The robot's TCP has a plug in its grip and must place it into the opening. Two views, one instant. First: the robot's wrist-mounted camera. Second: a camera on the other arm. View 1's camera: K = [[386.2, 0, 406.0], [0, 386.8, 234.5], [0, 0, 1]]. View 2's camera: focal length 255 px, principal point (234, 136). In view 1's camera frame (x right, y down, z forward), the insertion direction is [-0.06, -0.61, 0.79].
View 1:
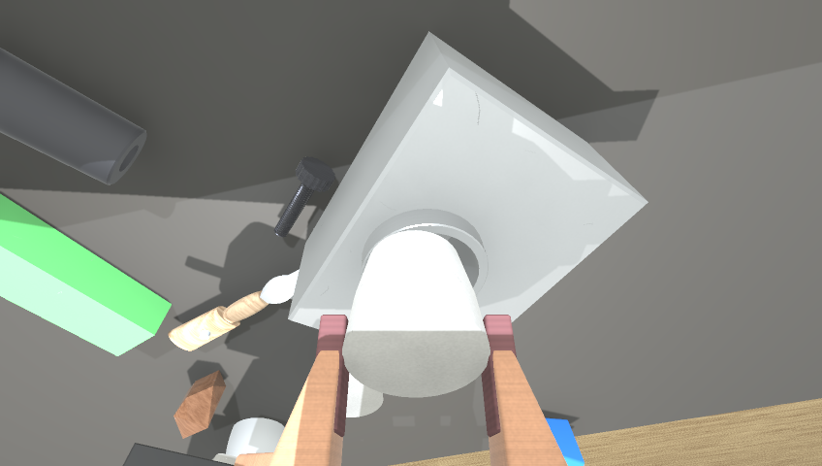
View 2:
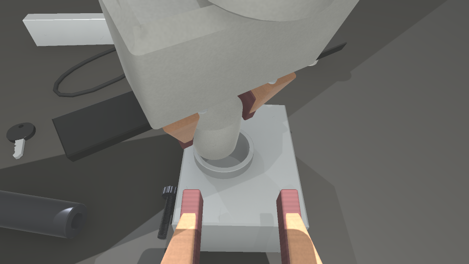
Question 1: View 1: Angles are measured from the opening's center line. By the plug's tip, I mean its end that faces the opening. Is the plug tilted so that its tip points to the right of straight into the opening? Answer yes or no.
yes
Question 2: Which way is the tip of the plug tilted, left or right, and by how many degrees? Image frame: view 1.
Right, 3 degrees
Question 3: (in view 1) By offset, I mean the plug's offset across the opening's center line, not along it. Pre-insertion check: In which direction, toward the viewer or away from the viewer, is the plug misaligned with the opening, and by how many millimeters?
Toward the viewer, 5 mm
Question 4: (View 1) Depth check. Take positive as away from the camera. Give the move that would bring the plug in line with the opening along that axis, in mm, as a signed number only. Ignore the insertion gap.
+5
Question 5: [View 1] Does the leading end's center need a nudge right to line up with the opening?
yes
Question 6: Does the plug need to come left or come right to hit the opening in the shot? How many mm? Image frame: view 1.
Right, 3 mm
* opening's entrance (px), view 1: (425, 276)
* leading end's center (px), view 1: (414, 266)
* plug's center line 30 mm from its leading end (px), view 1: (415, 350)
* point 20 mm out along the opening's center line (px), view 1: (432, 326)
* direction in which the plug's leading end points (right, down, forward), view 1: [0.00, -0.61, 0.79]
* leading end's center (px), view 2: (215, 142)
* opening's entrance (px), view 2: (223, 146)
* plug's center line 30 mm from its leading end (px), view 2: (211, 109)
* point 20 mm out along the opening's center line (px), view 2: (224, 125)
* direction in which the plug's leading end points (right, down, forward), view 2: [0.00, 0.64, 0.77]
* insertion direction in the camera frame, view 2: [-0.05, 0.66, 0.75]
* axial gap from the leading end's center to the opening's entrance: 1 mm
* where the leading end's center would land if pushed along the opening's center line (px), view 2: (215, 143)
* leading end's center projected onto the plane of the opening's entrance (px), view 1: (413, 264)
